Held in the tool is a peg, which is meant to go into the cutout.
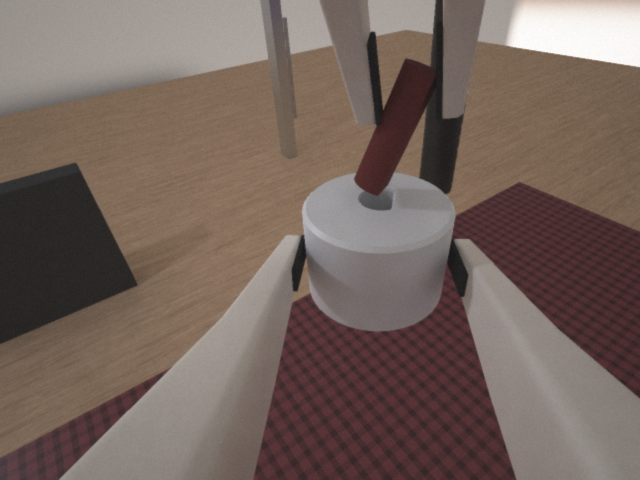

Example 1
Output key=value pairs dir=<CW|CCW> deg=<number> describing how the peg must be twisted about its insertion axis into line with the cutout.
dir=CCW deg=14
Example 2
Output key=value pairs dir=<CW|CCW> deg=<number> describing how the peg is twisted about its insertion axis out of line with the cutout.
dir=CW deg=14
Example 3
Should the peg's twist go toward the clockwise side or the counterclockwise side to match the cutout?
counterclockwise
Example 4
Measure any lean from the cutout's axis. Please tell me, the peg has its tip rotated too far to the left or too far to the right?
Too far to the left.
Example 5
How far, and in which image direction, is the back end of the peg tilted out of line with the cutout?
21° to the right
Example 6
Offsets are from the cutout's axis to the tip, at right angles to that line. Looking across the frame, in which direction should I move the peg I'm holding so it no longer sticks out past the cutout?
To the right.
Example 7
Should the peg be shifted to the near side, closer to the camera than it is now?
Yes
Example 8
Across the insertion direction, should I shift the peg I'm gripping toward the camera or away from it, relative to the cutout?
I should shift it toward the camera.
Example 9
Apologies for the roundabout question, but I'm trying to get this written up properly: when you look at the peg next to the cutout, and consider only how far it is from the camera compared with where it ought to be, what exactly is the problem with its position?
It's too far from the camera
